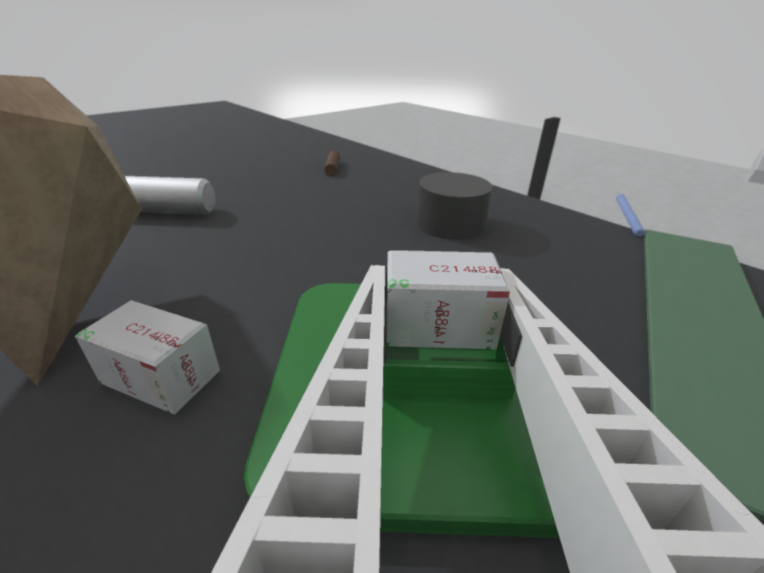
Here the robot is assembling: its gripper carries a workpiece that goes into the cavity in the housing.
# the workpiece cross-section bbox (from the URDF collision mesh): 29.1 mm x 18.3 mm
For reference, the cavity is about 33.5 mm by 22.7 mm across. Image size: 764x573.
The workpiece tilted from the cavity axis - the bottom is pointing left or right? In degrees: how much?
0°

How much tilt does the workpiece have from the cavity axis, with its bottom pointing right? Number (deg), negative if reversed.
0

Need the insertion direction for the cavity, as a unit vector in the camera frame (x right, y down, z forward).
[-0.01, 0.83, 0.56]

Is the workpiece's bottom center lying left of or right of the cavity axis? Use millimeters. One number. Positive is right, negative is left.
-1.5

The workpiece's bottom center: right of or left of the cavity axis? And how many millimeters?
1.5 mm left

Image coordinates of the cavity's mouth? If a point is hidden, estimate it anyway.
x=442, y=332

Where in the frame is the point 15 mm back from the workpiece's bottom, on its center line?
x=442, y=283

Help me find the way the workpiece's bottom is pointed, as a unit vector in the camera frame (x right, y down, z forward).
[-0.01, 0.83, 0.56]

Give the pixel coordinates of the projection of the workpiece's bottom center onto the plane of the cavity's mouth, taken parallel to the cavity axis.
x=436, y=331

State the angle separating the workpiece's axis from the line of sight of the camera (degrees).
51

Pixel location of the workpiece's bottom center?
x=437, y=328

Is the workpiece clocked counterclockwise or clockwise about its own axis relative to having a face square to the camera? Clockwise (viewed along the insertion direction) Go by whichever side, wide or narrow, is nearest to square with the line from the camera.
counterclockwise

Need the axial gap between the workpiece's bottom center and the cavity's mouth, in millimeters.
1.2
